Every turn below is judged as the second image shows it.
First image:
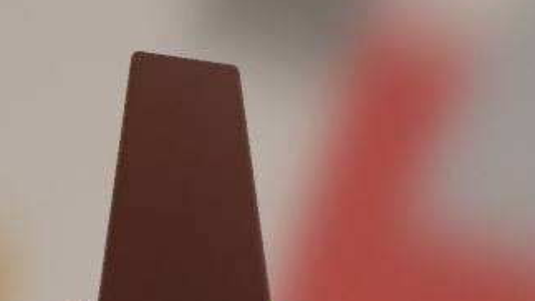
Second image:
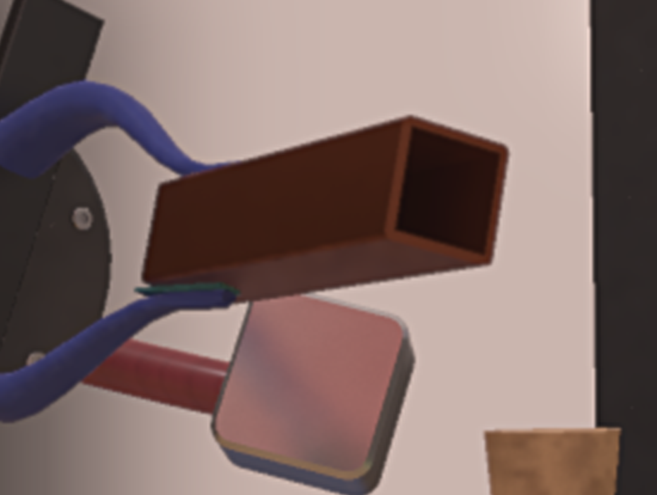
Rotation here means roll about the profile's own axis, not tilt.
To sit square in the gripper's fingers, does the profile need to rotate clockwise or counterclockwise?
Clockwise

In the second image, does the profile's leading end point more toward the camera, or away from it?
Toward

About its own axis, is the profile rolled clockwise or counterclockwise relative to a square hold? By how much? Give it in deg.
Counterclockwise, 7°
